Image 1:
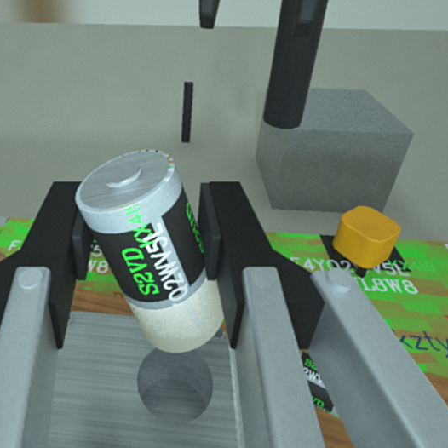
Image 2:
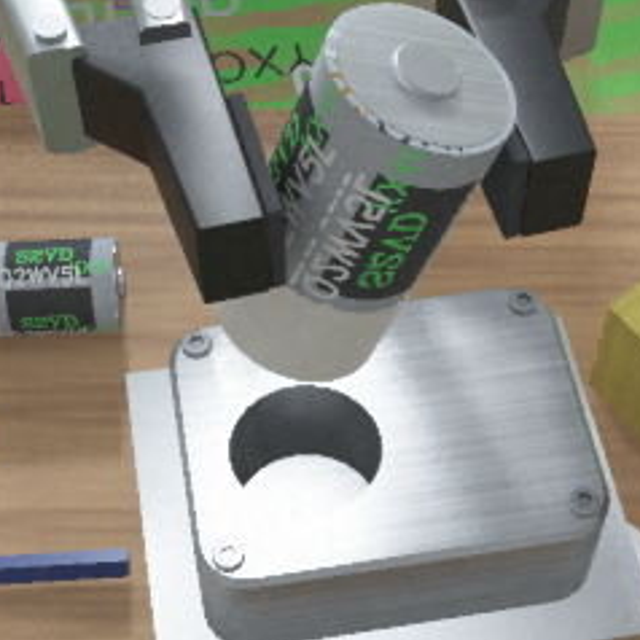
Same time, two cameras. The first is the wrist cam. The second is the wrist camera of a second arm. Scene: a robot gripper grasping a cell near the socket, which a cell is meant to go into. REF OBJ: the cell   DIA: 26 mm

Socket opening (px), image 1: (174, 380)
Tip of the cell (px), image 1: (182, 311)
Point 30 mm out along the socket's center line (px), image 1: (178, 327)
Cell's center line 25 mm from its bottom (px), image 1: (156, 251)
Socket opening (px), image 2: (305, 448)
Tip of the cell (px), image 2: (296, 313)
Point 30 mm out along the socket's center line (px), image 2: (303, 344)
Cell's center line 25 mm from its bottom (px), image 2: (354, 205)
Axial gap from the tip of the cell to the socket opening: 37.8 mm
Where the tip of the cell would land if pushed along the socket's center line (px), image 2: (300, 447)
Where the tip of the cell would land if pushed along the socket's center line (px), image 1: (177, 381)
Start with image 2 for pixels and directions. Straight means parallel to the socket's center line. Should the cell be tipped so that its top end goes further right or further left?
left
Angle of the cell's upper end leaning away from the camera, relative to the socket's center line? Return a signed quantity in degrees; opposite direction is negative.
0.9
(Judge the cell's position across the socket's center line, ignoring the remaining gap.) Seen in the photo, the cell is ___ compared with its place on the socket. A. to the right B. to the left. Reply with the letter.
B
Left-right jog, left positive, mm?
-1.0 mm
